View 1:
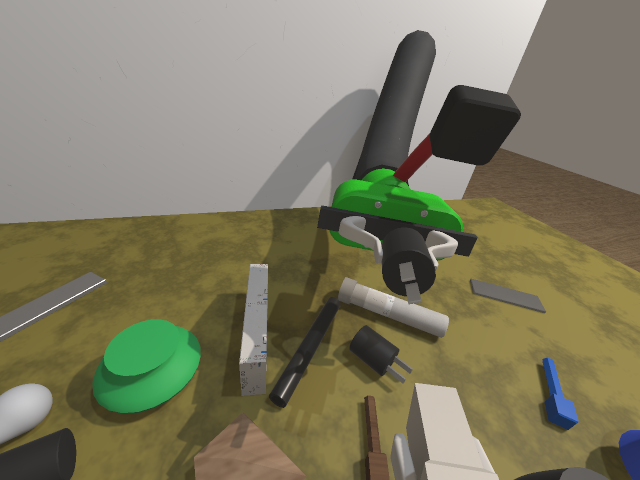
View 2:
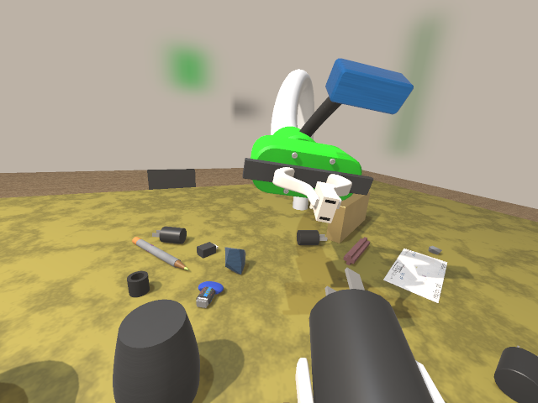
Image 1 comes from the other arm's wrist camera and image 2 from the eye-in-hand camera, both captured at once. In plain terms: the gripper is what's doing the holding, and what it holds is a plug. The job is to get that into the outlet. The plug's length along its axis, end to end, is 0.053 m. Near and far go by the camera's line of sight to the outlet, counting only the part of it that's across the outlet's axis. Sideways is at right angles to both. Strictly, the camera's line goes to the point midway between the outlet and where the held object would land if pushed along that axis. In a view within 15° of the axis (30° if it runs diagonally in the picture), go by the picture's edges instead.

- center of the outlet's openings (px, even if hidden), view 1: (429, 408)
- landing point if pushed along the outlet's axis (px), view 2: (319, 211)
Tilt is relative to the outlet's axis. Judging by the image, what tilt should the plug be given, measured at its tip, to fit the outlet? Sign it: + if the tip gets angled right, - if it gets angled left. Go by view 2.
-3°
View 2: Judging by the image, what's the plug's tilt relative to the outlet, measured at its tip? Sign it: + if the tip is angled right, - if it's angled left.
3°
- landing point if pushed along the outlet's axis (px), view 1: (446, 415)
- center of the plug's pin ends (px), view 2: (341, 280)
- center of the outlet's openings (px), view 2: (327, 210)
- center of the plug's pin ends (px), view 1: (411, 291)
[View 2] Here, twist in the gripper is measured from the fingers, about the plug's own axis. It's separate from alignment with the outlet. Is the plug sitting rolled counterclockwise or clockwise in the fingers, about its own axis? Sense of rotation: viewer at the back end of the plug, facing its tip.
clockwise
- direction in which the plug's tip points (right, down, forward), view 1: [-0.20, 0.36, -0.91]
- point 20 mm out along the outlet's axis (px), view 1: (416, 352)
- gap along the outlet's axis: 60.8 mm
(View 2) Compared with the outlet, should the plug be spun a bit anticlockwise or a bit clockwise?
anticlockwise
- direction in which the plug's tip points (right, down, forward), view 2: [0.11, -0.44, 0.89]
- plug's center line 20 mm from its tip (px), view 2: (351, 325)
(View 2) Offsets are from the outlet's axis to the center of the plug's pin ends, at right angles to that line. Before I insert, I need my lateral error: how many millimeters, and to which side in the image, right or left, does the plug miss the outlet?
4.9 mm, left
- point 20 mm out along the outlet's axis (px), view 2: (333, 226)
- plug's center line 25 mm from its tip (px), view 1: (407, 267)
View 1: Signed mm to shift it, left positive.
3.9 mm
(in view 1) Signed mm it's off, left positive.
-3.9 mm
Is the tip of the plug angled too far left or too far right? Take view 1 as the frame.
Too far left
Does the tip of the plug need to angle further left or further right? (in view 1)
Further right
